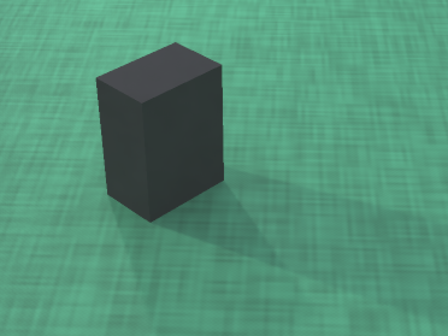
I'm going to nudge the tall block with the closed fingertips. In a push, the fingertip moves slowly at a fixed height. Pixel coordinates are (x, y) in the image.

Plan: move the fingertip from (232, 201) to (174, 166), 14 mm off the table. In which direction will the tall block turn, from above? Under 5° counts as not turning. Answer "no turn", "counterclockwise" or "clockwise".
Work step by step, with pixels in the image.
In the image, it goes mostly left.
The center of mass is at (163, 131). Projected to the push's height, it's at (164, 161).
The push's line passes through the center of mass.
Pushing left, through the center of mass, slides it with almost no turn.
Answer: no turn
